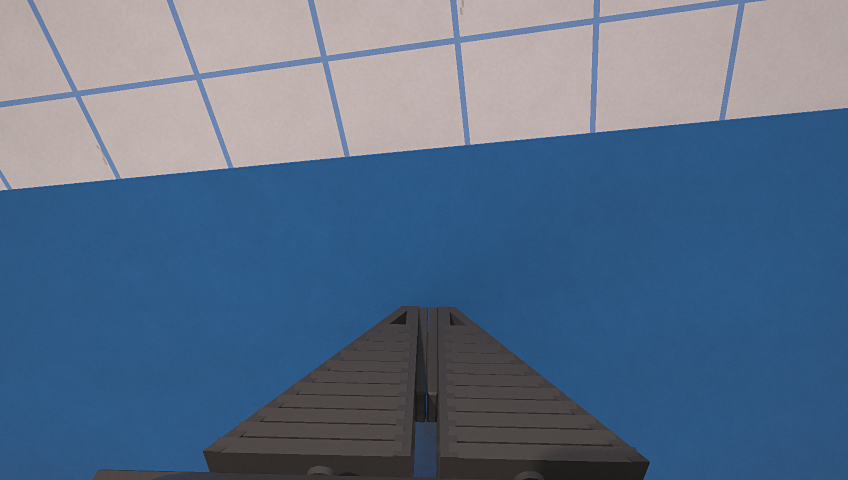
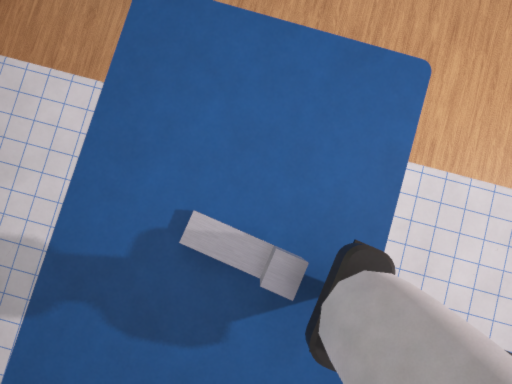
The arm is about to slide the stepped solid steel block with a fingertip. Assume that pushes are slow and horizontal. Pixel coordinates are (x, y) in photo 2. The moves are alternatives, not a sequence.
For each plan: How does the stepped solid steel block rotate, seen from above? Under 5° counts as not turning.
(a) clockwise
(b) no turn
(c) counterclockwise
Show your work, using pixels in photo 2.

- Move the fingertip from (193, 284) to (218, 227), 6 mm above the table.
Center of mass: (263, 261)
Looking along the push, its line passes 62 mm left of the center of mass.
Pushing on the left turns it clockwise.
Answer: a

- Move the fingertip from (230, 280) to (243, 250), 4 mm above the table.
Center of mass: (263, 261)
Looking along the push, its line passes 25 mm left of the center of mass.
Pushing on the left turns it clockwise.
Answer: a
